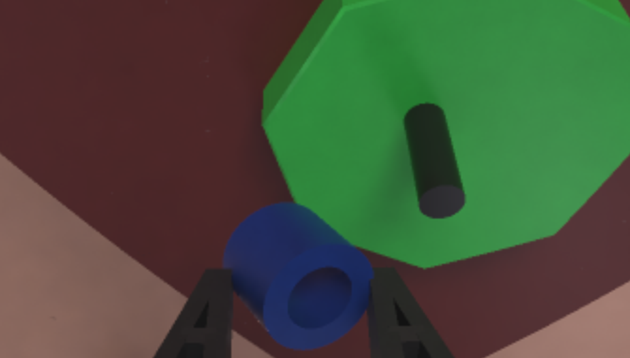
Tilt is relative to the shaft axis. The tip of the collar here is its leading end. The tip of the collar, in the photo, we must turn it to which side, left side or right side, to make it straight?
right
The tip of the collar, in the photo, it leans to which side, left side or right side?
left
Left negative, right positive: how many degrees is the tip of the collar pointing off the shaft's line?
-27°
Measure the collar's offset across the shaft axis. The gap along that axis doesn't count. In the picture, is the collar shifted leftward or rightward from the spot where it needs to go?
It's shifted leftward.
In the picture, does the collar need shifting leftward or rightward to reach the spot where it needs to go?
It needs shifting rightward.
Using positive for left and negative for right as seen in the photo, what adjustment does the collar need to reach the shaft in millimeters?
-27.8 mm
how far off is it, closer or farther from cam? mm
farther, 0.8 mm
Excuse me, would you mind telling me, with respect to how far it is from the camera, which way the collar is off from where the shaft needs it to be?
Too far from the camera
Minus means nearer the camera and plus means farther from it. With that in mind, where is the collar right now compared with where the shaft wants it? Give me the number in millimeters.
+0.8 mm
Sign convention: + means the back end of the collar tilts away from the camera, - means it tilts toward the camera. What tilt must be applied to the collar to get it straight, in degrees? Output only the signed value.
+16
